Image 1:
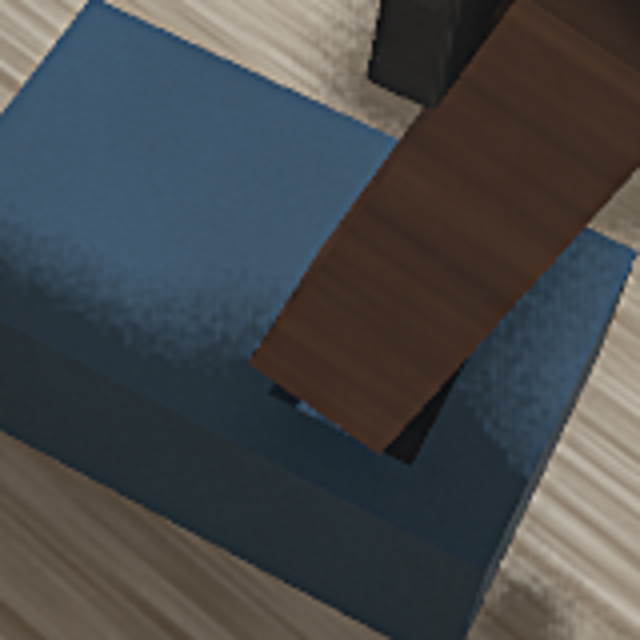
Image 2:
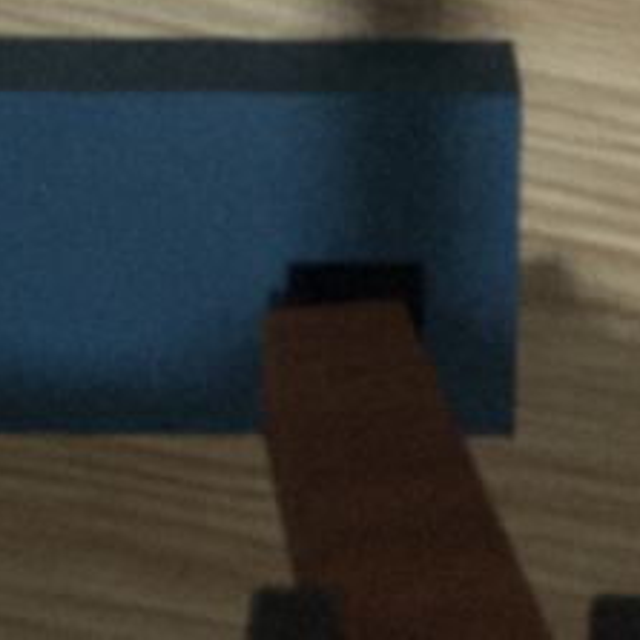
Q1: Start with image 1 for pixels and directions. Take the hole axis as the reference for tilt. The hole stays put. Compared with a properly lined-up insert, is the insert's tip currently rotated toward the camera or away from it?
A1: The tip is rotated 3° away from the camera.

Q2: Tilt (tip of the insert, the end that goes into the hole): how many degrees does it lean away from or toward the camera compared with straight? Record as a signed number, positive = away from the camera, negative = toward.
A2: 3°

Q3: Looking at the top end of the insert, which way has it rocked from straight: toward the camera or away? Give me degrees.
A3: Toward the camera, 3°

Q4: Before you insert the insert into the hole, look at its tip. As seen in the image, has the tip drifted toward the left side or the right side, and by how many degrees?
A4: The left side, 13 degrees

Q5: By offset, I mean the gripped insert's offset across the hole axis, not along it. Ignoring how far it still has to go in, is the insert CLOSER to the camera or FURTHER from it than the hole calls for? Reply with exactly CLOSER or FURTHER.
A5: CLOSER

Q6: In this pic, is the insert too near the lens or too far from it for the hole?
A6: Too near

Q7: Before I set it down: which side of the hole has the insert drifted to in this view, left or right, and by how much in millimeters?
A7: Left, 2.6 millimeters
